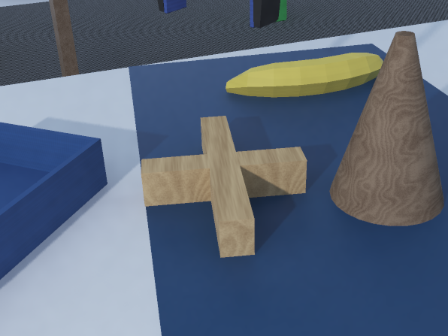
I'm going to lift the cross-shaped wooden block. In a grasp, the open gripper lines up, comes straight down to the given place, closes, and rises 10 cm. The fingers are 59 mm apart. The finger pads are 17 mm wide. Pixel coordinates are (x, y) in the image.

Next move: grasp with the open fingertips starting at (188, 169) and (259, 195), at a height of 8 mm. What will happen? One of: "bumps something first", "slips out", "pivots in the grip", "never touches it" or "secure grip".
secure grip
